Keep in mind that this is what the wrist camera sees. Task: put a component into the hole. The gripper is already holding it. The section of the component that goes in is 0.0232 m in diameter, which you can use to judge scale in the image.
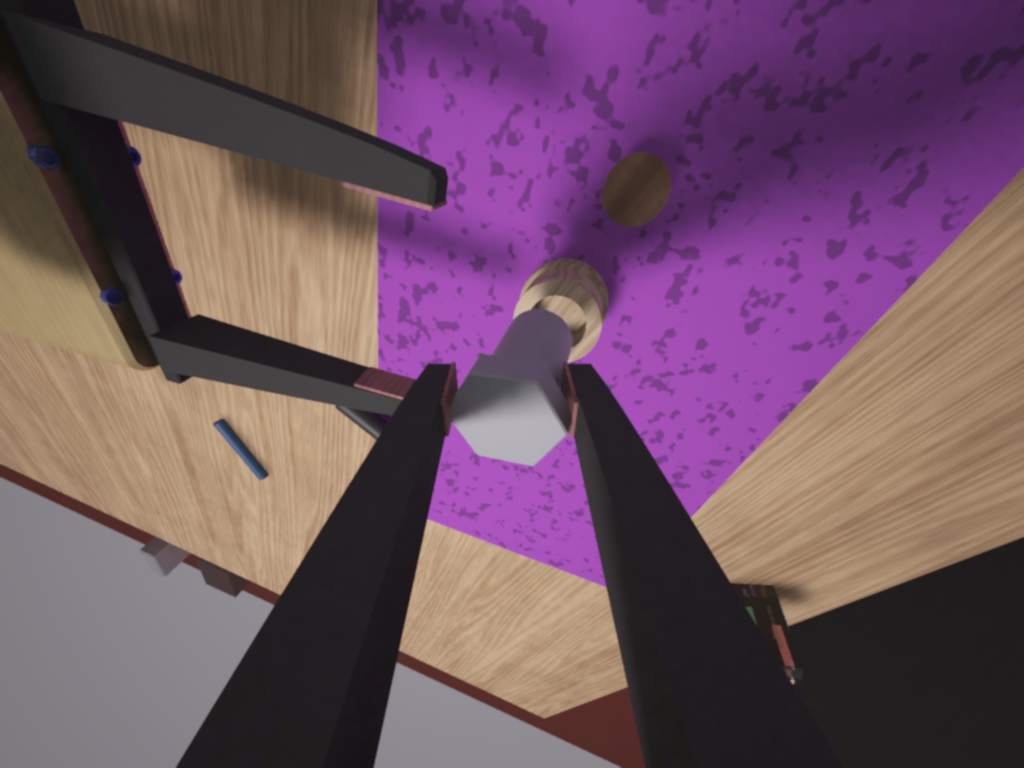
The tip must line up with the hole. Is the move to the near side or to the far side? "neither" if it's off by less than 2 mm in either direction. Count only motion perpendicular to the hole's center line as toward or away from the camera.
Far side
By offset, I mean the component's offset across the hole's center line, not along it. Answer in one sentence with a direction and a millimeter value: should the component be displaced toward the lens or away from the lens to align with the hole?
It should be displaced 5.1 mm away from the lens.
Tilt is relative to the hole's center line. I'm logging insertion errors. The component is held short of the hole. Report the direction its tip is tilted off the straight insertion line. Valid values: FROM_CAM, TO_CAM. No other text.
TO_CAM
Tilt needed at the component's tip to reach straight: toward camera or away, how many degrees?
Away, 3°
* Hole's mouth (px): (556, 324)
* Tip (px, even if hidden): (540, 337)
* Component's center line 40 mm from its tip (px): (511, 405)
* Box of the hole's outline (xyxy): [527, 295, 586, 351]
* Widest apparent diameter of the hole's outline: 59 px
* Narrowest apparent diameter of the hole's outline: 55 px
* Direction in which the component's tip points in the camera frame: [0.27, -0.58, 0.77]
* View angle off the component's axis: 30°
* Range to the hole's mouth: 15.3 cm
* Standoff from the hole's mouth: 26.4 mm
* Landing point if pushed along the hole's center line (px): (551, 310)
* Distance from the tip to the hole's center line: 6.4 mm
